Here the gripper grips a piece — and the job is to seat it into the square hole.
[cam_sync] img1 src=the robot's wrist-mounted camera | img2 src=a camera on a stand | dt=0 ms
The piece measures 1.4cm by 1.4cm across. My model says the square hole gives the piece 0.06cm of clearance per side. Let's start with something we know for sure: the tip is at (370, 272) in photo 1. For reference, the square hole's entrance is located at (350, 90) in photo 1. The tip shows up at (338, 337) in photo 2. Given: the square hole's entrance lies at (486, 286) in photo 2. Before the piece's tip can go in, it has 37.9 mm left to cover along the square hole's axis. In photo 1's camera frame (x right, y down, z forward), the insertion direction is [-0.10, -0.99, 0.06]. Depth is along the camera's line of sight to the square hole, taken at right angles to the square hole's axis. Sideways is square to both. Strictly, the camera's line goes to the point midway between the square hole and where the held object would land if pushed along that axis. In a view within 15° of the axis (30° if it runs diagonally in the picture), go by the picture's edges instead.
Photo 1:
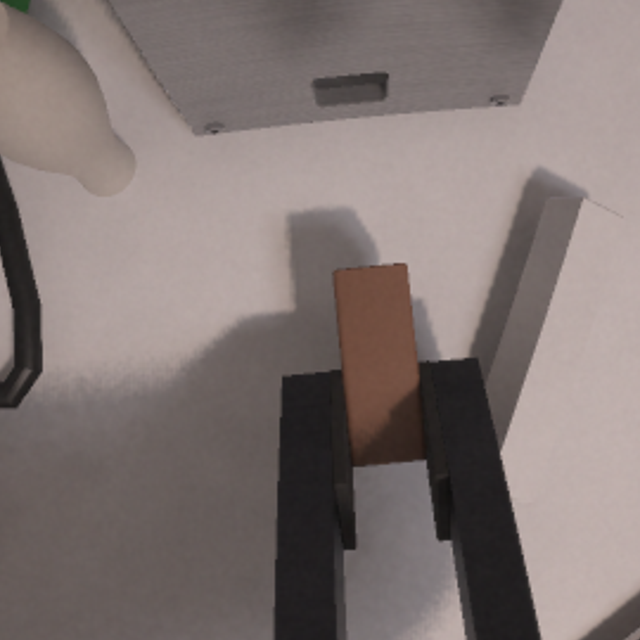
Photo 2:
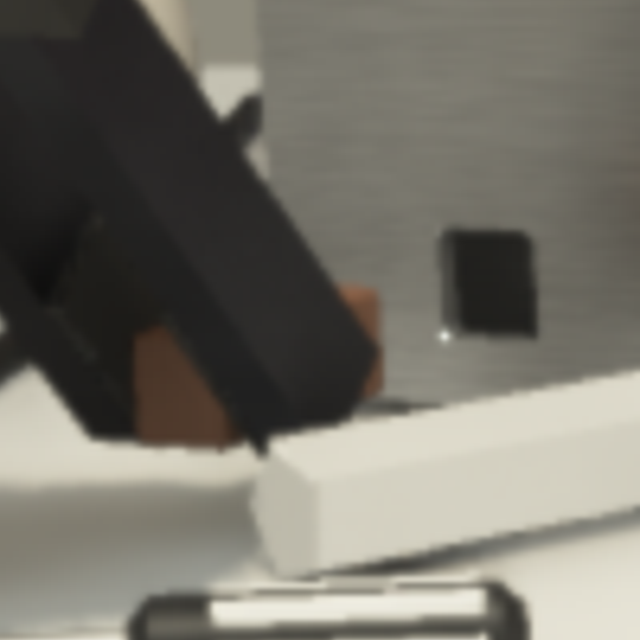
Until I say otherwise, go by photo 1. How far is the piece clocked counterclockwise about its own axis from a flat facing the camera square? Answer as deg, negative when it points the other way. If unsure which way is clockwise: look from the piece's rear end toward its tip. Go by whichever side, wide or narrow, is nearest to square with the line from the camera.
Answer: 0
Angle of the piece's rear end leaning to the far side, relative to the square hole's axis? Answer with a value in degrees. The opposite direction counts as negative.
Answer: 0
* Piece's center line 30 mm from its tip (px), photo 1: (385, 428)
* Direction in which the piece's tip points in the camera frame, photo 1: [-0.10, -0.99, 0.06]
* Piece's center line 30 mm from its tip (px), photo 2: (208, 383)
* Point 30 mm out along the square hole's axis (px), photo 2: (368, 327)
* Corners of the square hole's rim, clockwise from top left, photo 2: (436, 227), (531, 233), (538, 345), (442, 338)
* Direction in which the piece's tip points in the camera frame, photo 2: [0.59, -0.03, 0.81]
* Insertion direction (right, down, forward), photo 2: [0.59, -0.03, 0.81]
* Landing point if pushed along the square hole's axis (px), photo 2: (488, 284)
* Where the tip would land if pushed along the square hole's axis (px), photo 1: (352, 89)
